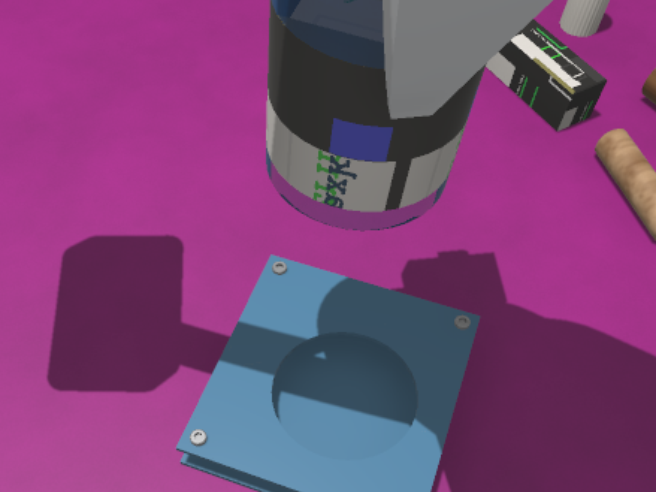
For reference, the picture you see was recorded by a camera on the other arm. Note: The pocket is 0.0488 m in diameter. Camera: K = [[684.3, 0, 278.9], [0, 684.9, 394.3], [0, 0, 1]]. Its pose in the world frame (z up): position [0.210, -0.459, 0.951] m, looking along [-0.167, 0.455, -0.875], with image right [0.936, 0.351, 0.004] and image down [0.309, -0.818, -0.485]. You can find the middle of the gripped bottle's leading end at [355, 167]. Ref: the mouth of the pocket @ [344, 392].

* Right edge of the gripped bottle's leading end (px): [437, 180]
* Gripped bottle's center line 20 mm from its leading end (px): [367, 101]
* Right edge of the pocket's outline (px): [417, 403]
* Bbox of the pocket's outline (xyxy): [271, 332, 417, 460]
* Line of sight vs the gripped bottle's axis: 48.1 deg
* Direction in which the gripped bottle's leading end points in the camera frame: [-0.04, 0.49, 0.87]
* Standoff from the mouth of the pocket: 73.0 mm
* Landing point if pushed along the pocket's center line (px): [334, 328]
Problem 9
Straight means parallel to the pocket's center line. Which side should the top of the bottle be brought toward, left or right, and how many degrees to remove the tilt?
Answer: Left, 2.0°
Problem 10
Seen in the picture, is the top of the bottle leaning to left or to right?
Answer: right
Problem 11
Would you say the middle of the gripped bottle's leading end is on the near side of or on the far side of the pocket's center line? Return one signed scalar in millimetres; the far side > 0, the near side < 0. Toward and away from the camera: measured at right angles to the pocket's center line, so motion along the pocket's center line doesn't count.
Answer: 25.0
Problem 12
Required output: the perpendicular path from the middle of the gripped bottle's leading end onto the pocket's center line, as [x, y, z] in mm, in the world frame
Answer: [11.2, -23.3, 0.0]
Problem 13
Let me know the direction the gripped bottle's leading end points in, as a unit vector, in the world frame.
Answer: [-0.03, -0.01, -1.00]
